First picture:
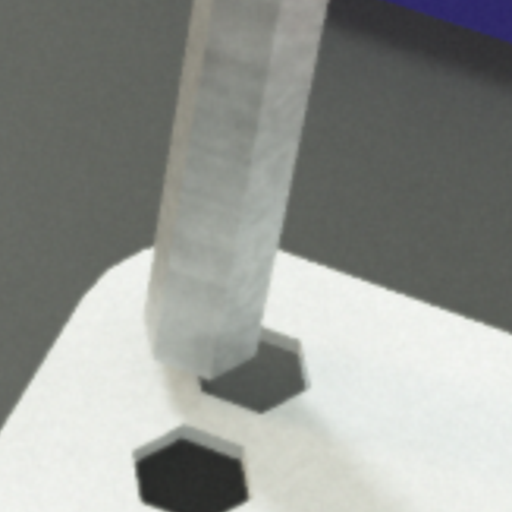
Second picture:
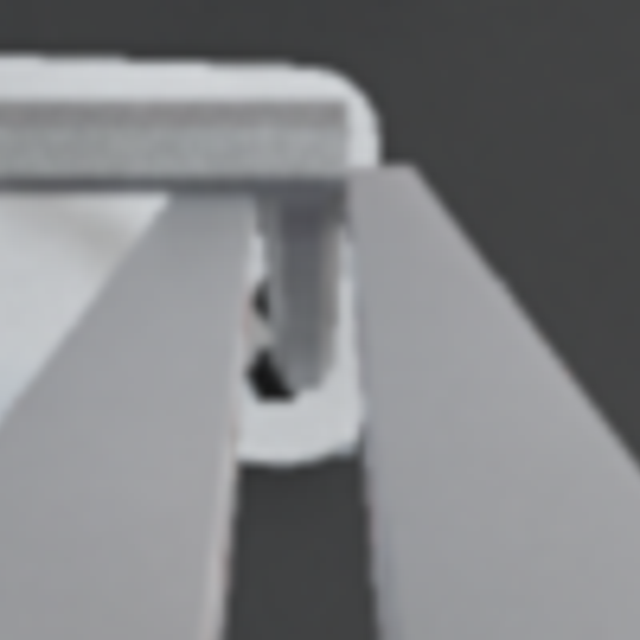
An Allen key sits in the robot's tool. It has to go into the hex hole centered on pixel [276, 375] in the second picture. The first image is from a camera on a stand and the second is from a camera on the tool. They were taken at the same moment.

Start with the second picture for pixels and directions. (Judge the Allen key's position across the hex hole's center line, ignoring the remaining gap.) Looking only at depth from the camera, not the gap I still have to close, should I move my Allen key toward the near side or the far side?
Toward the near side.
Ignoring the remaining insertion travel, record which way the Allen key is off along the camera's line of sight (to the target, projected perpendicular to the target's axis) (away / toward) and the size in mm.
Away, 1.1 mm
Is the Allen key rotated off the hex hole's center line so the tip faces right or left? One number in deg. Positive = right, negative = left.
+1
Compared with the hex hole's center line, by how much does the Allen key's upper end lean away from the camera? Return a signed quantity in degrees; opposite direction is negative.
-2
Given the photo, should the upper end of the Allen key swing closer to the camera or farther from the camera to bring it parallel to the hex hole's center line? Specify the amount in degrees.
farther, 2 degrees
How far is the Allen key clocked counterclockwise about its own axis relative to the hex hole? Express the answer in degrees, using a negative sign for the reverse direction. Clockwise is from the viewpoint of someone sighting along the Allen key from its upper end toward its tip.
+2
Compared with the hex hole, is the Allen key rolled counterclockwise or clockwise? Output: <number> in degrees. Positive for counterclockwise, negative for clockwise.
+2
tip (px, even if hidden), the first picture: [198, 341]
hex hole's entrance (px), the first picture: [251, 365]
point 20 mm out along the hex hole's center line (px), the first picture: [285, 173]
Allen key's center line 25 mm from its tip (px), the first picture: [244, 84]
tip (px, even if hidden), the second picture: [304, 363]
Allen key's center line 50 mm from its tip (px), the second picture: [302, 257]
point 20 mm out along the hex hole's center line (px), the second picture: [274, 333]
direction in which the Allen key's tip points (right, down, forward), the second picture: [-0.01, 0.43, 0.90]
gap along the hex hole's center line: 1.9 mm
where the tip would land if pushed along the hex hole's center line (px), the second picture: [304, 367]
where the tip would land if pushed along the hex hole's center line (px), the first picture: [195, 358]
